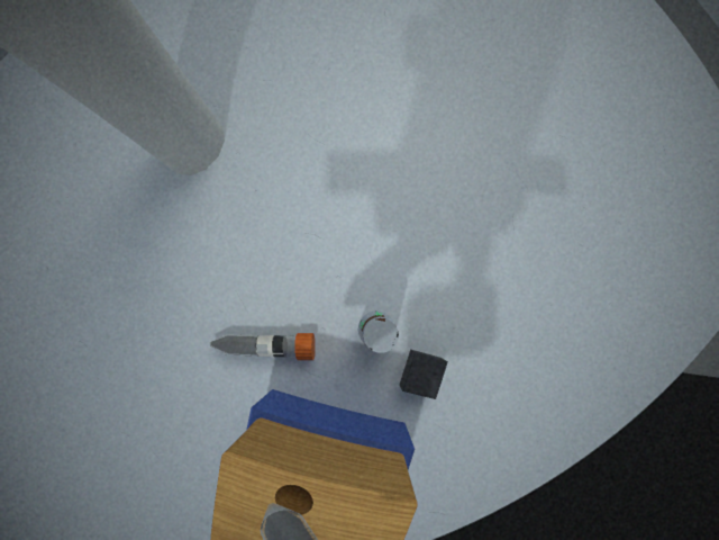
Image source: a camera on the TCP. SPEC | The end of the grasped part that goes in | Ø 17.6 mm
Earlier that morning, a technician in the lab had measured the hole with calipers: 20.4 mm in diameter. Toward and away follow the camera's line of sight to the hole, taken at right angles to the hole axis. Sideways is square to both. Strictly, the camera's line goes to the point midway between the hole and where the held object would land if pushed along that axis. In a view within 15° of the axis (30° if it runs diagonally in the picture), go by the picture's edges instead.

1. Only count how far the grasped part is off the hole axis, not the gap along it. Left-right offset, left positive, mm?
8 mm
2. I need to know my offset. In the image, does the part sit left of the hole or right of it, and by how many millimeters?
Left of it, 8 mm
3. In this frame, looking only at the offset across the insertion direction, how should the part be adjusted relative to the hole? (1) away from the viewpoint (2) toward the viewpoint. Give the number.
1
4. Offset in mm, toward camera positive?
18 mm
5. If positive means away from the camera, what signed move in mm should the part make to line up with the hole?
+18 mm
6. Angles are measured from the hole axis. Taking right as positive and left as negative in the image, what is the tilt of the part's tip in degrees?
-26.3°
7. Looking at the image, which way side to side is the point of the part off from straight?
Left
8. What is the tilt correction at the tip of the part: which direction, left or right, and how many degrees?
Right, 26.3°
